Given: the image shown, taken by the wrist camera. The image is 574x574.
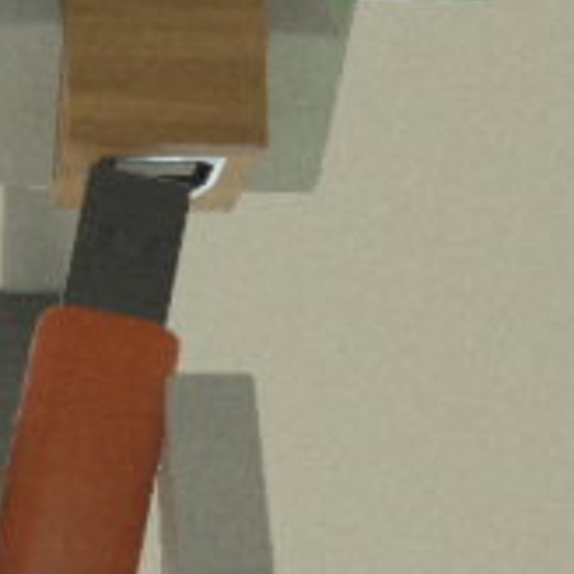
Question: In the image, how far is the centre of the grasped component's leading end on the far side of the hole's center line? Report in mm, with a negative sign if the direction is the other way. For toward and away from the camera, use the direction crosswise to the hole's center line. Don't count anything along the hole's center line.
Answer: -1.7
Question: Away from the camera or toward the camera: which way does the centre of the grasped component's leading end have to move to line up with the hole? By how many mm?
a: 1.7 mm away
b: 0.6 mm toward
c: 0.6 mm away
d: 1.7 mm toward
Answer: a
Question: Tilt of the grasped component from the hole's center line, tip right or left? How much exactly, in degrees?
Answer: Right, 11°
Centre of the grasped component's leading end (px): [135, 189]
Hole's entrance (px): [154, 178]
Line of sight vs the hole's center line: 69°
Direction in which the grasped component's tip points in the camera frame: [0.20, -0.96, 0.19]
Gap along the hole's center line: 1.5 mm
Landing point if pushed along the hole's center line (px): [135, 171]
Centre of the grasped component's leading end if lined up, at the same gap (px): [154, 196]
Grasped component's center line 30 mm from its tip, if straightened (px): [139, 571]
